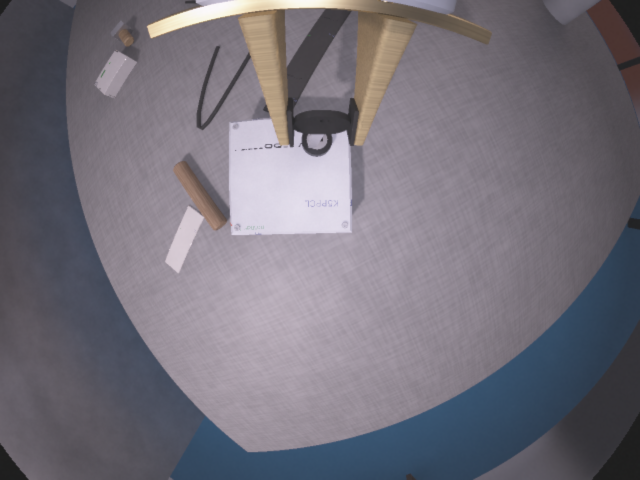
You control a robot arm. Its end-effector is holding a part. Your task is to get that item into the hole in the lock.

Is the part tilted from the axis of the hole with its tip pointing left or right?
Left
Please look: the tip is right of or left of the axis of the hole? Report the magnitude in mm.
Left, 5 mm
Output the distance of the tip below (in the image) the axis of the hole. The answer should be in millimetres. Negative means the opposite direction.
5
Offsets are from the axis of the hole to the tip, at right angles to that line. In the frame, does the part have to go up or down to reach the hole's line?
It has to go up in the frame.
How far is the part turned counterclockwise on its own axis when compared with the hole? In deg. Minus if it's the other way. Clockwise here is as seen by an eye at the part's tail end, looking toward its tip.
0
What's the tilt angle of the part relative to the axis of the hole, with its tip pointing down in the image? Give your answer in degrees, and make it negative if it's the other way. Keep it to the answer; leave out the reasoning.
2
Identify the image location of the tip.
(310, 146)
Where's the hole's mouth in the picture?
(317, 139)
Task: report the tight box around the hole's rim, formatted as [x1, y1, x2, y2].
[310, 137, 323, 141]
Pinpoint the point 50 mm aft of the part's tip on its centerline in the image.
(324, 118)
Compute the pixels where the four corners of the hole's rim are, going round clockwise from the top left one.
(310, 137), (323, 137), (323, 141), (310, 141)
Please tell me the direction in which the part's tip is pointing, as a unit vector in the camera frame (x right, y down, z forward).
[-0.12, -0.11, 0.99]
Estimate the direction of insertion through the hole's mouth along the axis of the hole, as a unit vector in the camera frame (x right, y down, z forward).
[-0.01, -0.13, 0.99]
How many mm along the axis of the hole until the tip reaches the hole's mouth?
Hard to tell when looking along the axis: probably 0 to 8 mm. A side view would help.
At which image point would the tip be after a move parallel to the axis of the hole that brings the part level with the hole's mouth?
(309, 147)
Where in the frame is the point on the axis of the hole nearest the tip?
(317, 138)
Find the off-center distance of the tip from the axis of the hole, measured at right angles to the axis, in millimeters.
7 mm
